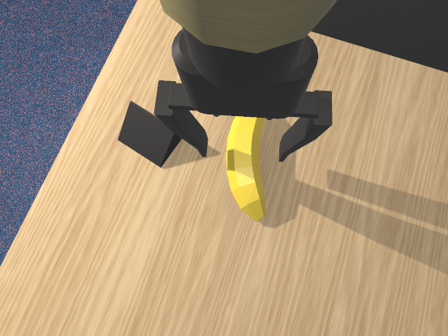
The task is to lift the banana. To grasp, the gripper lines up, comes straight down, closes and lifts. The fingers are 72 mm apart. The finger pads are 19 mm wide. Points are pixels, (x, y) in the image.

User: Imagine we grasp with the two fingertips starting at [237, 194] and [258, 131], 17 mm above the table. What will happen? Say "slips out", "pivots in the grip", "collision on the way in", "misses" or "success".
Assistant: collision on the way in
